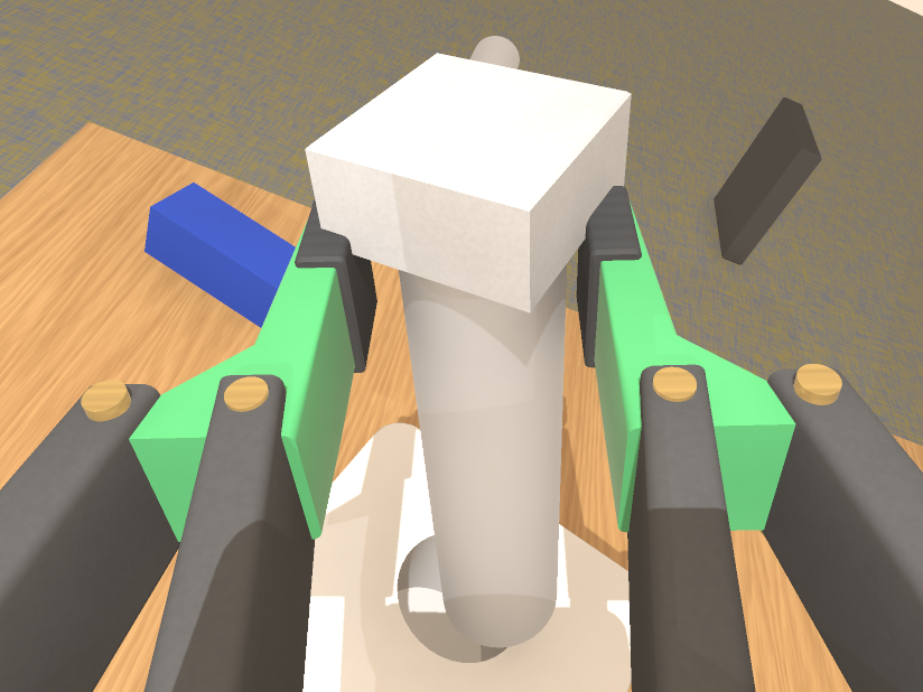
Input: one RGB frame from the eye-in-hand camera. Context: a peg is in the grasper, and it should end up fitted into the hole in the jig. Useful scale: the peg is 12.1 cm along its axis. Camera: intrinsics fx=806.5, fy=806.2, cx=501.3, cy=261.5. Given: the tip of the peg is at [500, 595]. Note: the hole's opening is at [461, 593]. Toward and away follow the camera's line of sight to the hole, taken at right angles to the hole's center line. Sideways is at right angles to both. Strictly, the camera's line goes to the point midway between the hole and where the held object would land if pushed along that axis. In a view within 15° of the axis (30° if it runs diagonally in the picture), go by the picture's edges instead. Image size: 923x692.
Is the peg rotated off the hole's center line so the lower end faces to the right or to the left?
right

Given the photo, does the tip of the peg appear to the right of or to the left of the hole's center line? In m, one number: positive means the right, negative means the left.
0.0071

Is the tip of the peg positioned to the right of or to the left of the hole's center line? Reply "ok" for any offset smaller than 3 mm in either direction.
right
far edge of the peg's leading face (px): [523, 558]
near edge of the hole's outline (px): [422, 644]
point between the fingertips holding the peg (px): [473, 247]
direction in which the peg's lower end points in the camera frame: [0.03, 0.79, 0.62]
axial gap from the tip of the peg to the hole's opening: 0.0043 m
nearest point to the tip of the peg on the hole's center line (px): [467, 585]
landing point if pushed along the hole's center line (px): [493, 604]
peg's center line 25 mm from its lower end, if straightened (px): [543, 540]
